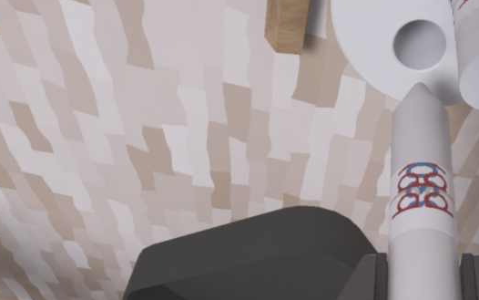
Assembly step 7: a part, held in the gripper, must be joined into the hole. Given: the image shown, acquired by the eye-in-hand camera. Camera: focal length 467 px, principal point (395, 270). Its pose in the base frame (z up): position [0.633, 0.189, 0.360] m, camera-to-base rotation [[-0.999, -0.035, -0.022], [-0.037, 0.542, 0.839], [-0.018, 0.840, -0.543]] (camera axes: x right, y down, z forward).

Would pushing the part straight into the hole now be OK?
Yes. It's lined up and straight, so slide it straight in.

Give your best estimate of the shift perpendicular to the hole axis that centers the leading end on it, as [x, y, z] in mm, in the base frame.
[-0.3, -0.2, 0.0]

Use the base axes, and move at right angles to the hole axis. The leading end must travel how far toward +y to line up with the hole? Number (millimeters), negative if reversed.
0

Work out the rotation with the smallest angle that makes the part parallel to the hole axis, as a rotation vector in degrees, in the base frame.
[0, 0, 0]

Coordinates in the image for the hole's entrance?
(419, 47)

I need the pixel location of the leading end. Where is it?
(419, 88)

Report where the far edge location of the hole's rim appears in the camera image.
(420, 71)

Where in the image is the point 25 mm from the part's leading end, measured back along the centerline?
(420, 147)

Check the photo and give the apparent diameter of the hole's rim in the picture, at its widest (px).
53

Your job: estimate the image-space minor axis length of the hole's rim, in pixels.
50

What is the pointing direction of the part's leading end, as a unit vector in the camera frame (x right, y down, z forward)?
[0.02, -0.84, 0.55]

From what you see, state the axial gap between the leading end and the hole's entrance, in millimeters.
20

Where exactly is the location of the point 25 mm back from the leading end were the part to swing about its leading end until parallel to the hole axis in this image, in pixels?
(420, 147)

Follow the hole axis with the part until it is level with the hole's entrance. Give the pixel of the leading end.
(418, 47)

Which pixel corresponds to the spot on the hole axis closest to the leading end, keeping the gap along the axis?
(420, 87)
